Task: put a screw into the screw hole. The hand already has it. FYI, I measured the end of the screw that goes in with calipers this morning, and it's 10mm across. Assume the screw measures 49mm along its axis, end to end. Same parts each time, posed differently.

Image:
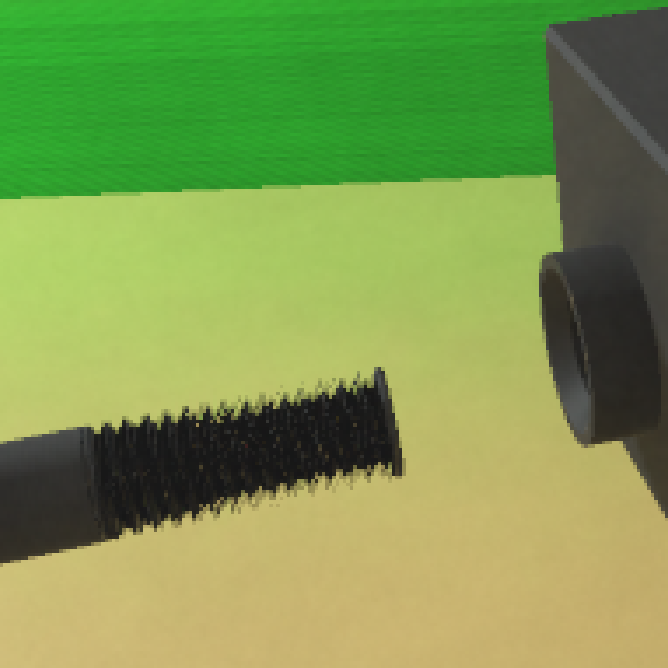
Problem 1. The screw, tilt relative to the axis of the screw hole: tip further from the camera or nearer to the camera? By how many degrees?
2° nearer
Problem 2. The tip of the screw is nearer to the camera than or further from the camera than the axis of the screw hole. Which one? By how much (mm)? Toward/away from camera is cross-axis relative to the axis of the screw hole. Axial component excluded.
5.0 mm nearer
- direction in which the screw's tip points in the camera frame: [0.96, -0.19, 0.21]

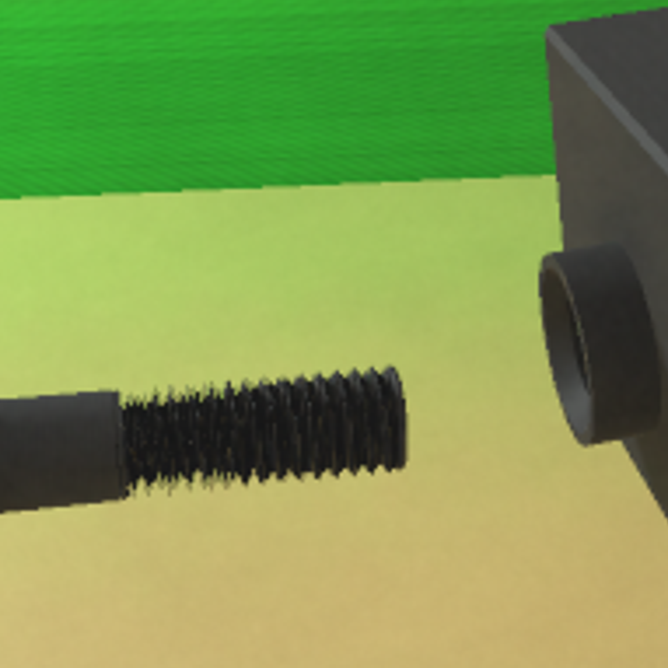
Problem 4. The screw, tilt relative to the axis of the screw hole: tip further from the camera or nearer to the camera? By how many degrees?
4° further
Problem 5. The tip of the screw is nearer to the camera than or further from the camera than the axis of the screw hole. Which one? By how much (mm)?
5.5 mm further
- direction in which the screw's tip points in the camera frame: [0.95, -0.08, 0.31]

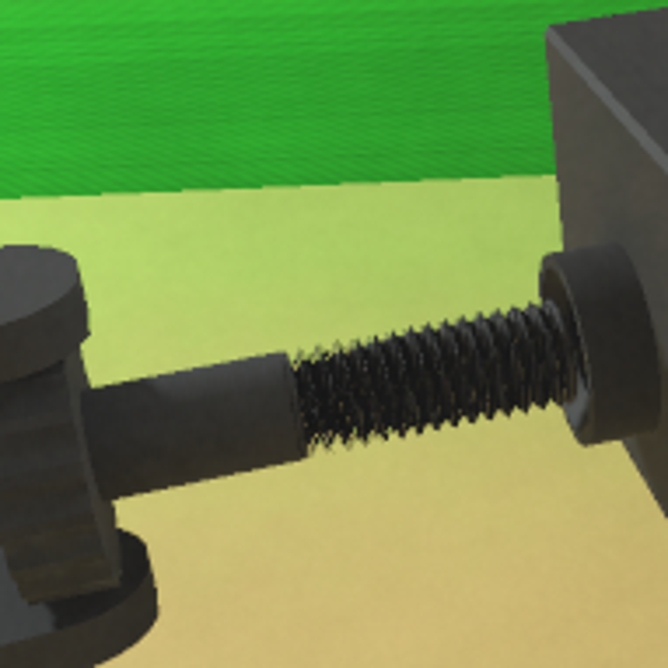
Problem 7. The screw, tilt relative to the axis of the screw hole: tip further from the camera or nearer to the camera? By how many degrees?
0°
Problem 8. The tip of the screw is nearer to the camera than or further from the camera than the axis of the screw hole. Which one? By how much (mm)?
0.0 mm
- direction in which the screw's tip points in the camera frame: [0.95, -0.19, 0.24]

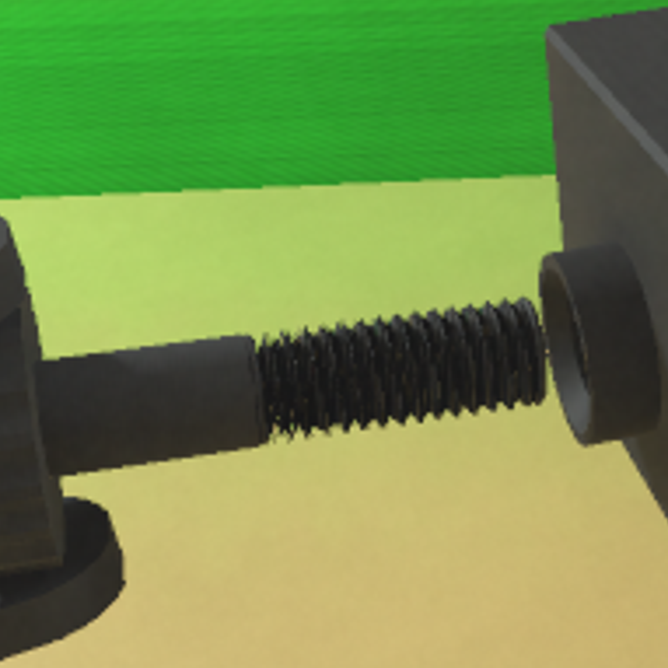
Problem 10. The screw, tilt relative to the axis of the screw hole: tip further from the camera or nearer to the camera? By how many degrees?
2° further
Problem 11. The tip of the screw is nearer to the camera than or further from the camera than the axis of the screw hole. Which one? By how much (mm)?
2.6 mm nearer
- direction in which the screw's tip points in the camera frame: [0.95, -0.13, 0.28]

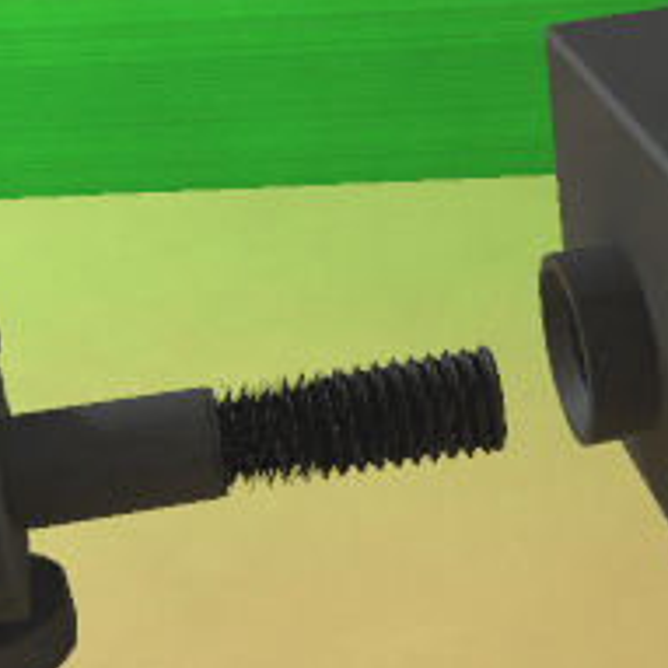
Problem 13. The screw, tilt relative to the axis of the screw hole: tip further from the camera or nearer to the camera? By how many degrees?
2° further
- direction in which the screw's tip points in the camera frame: [0.95, -0.14, 0.27]

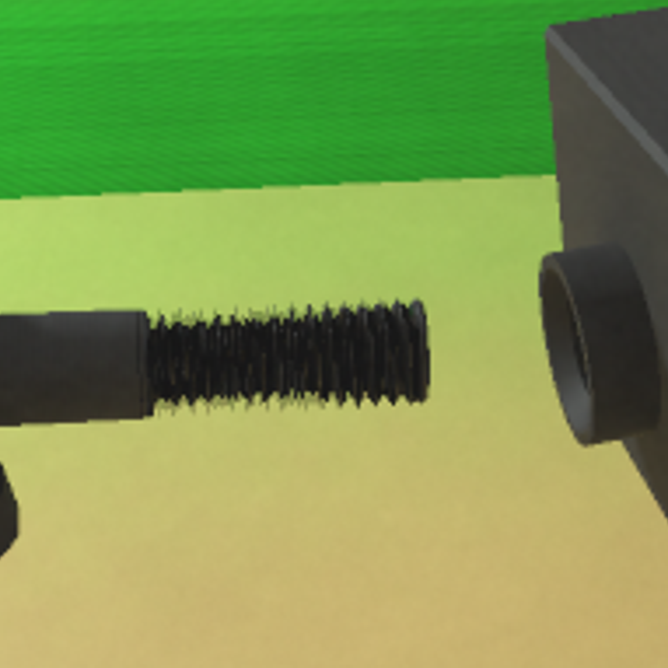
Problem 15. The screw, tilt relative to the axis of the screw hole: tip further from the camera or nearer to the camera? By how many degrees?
0°
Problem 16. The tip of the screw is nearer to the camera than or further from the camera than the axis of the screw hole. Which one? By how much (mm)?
4.3 mm further
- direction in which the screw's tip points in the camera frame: [0.97, -0.04, 0.25]

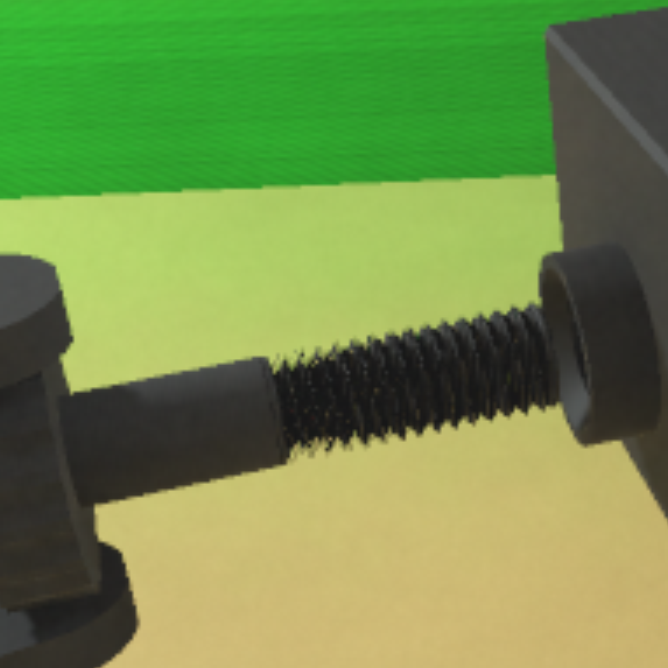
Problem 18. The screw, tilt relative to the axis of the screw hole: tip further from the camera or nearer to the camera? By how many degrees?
0°
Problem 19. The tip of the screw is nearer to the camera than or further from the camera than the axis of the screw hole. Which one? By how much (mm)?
0.4 mm nearer
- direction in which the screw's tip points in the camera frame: [0.95, -0.19, 0.25]

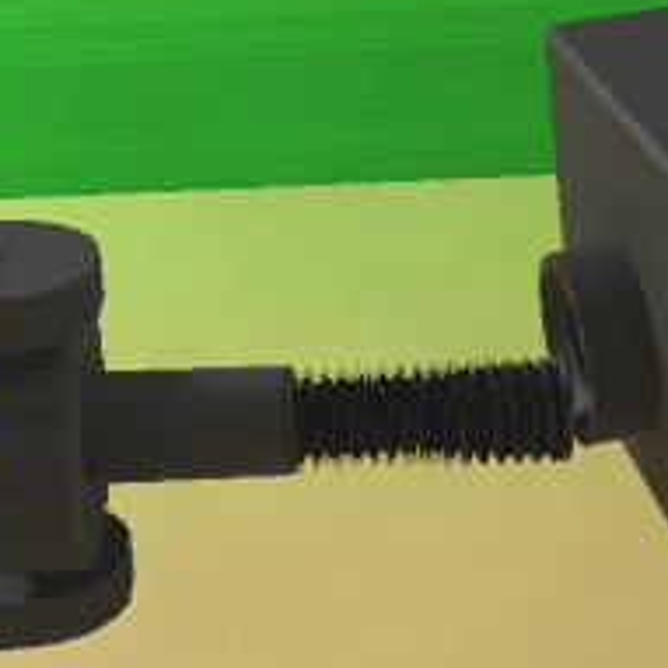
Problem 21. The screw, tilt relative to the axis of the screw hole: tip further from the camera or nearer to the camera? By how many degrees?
4° nearer
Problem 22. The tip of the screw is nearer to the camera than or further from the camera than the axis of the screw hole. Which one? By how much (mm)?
0.3 mm nearer
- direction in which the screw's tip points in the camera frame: [0.98, -0.03, 0.18]
